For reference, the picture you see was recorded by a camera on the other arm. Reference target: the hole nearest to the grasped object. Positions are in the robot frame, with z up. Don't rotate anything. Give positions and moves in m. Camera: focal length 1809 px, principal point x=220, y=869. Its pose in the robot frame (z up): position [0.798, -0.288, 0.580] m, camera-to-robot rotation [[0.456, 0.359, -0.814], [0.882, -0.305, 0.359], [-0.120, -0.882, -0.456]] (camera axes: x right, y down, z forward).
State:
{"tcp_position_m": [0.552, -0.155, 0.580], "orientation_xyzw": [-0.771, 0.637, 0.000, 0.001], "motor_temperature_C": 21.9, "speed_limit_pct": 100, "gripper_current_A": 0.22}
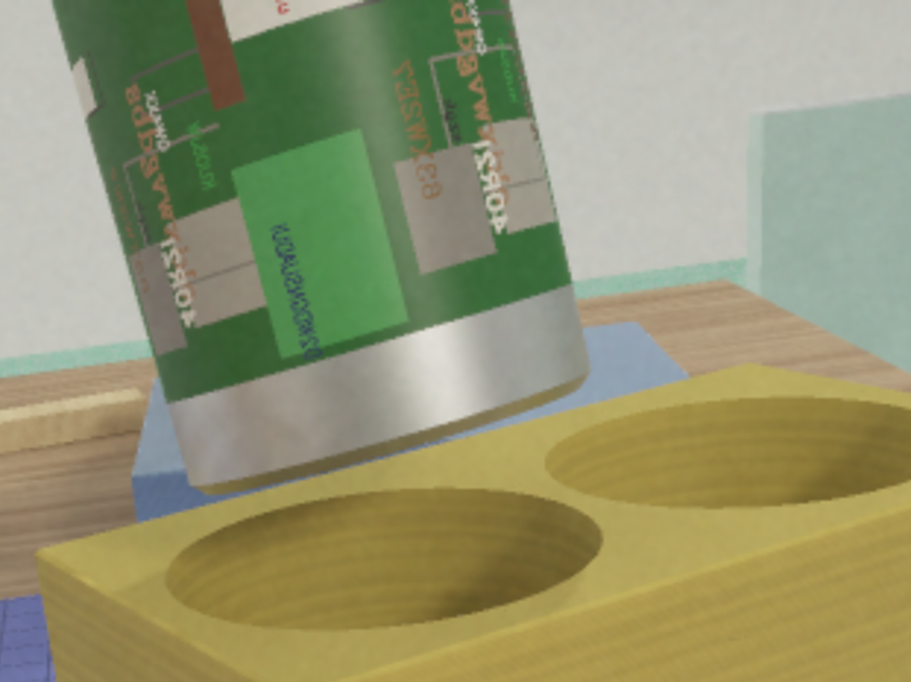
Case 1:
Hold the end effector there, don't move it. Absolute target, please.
[0.552, -0.155, 0.580]
